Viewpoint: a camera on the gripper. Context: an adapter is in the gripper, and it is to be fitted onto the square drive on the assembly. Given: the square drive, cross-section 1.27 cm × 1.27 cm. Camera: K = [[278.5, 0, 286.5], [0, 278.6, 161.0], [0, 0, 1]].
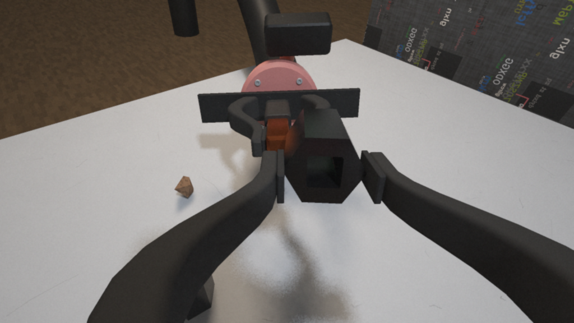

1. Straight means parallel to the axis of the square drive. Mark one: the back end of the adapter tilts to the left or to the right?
left
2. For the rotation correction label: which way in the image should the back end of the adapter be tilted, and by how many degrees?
Right, 4°
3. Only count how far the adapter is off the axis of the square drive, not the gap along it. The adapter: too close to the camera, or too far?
Too close
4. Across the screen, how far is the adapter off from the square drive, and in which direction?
20.8 mm to the right
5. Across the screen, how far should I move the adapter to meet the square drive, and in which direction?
20.8 mm to the left
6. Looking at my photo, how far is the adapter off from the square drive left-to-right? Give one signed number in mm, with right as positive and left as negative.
+20.8 mm
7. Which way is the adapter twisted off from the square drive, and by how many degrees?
Clockwise, 3°
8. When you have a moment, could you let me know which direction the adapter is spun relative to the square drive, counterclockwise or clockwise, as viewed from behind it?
Clockwise
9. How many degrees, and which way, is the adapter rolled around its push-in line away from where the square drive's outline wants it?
3° clockwise.
